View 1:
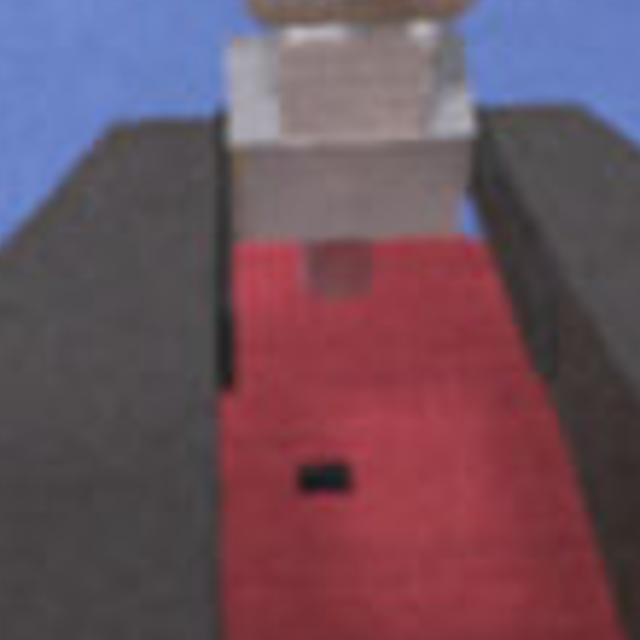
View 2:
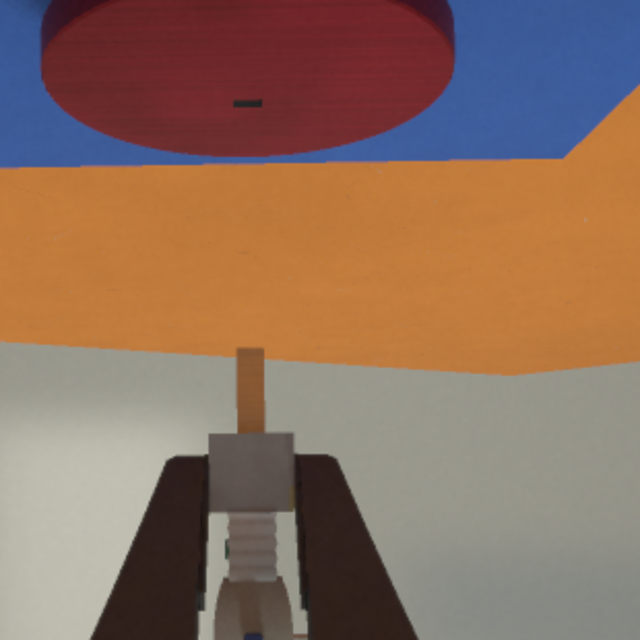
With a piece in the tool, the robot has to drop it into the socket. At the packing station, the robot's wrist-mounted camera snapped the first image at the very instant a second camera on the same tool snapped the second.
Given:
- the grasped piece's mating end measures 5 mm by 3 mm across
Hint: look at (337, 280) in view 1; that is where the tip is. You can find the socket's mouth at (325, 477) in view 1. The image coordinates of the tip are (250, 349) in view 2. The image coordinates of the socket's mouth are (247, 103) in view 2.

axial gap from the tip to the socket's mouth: 44.2 mm
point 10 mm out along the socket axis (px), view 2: (248, 158)
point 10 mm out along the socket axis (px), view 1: (327, 440)
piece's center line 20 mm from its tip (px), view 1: (344, 154)
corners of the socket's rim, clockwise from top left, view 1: (296, 462), (352, 460), (354, 493), (297, 496)
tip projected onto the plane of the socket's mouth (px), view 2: (247, 103)
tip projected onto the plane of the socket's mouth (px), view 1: (325, 478)
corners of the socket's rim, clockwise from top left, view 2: (232, 100), (262, 99), (262, 106), (233, 107)
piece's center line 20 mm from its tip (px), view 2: (251, 460)

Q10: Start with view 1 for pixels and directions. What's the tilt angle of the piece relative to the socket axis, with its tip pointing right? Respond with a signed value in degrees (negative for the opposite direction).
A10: 0.1

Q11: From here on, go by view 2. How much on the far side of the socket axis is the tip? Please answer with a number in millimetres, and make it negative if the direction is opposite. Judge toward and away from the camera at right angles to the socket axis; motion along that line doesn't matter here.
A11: 0.0
